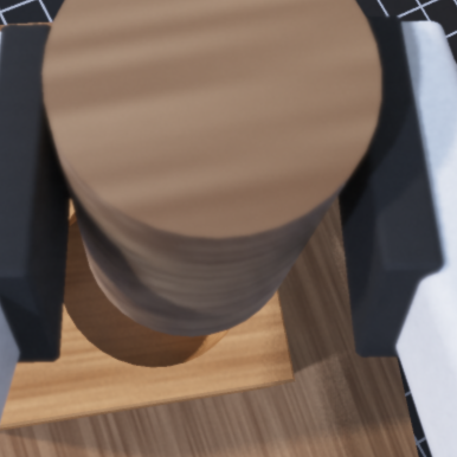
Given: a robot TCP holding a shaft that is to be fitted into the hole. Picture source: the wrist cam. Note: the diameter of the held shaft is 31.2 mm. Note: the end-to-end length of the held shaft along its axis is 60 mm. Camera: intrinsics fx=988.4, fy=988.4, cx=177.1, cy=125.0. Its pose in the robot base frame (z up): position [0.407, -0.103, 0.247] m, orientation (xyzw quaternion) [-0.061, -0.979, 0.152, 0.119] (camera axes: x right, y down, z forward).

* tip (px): (189, 230)
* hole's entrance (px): (154, 267)
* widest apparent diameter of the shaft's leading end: 209 px
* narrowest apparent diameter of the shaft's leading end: 203 px
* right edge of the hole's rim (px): (247, 271)
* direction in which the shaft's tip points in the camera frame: [-0.02, 0.34, 0.94]
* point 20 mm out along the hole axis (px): (177, 245)

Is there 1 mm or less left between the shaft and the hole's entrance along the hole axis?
no
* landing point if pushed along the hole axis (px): (144, 273)
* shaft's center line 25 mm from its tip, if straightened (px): (233, 187)

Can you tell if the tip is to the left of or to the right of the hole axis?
left

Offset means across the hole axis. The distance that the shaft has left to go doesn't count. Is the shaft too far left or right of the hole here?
left

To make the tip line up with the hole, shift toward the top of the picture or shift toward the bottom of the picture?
up

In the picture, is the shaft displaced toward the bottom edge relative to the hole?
Yes

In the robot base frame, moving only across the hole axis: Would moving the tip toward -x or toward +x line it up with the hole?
-x

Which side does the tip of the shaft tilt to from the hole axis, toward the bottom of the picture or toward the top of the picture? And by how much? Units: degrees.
1° down

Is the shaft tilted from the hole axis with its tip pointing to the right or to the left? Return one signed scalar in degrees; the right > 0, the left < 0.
11

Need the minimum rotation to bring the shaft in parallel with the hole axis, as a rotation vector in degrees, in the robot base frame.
[-3, -11, 0]

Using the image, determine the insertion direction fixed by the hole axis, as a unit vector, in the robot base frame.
[0.00, 0.00, -1.00]
